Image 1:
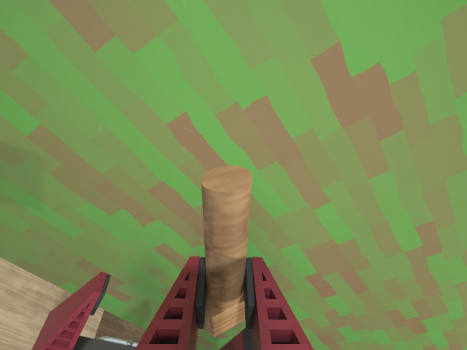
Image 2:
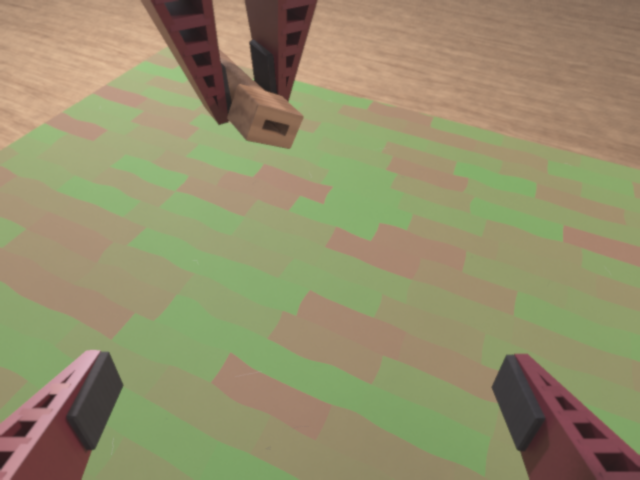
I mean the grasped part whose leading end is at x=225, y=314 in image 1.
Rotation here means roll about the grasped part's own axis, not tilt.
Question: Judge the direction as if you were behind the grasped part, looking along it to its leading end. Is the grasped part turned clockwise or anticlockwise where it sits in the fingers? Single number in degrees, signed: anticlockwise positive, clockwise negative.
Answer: 29

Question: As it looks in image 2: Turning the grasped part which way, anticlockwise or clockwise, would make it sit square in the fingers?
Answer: anticlockwise

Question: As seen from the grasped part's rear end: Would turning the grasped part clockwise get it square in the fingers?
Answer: yes

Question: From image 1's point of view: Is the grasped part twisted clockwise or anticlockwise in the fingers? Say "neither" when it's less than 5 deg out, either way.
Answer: anticlockwise
